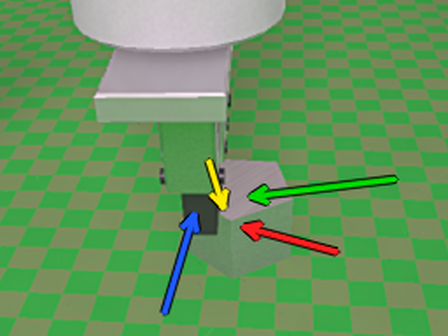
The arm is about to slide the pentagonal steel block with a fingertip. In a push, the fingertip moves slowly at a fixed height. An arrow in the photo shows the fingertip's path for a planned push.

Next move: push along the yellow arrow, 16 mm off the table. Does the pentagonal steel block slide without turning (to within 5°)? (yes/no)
no
